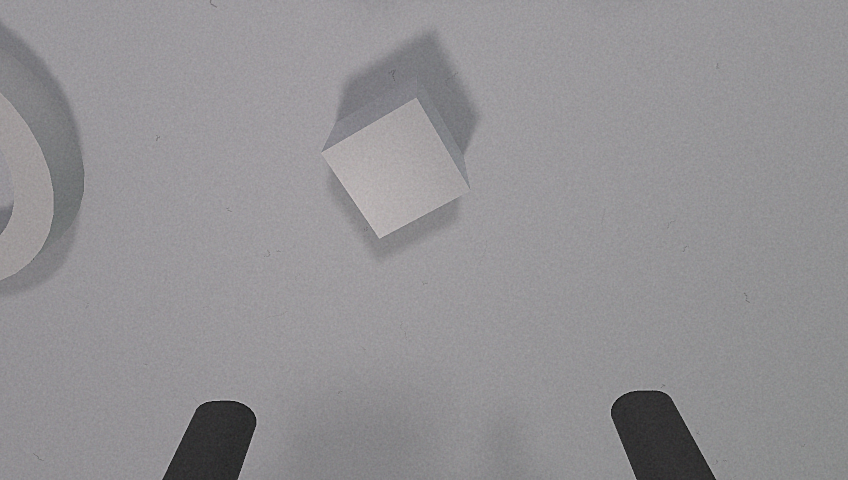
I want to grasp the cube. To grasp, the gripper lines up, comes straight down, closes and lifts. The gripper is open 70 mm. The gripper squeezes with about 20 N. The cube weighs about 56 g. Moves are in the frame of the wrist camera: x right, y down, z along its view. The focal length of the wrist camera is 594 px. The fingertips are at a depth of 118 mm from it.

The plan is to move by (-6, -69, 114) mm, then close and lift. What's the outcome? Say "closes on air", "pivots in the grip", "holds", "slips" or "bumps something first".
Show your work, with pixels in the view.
Open fingertips: (324, 152) and (503, 147)
Their height above the table: 20 mm
Way in: clear.
The fingers overlap it by 19 mm from their tips.
Width at the pads: 43 mm
Once gripped, the pads press on it about 15° from head-on.
Weight: about 56 g
Center of mass: (398, 154), 2 mm horizontally from the middle of where it's gripped
The pads can hold that.
Answer: holds

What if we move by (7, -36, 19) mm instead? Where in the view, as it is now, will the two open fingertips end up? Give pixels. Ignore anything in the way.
(309, 235) and (611, 227)

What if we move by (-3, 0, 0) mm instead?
(242, 415) and (594, 407)

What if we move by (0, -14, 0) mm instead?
(257, 345) and (609, 336)
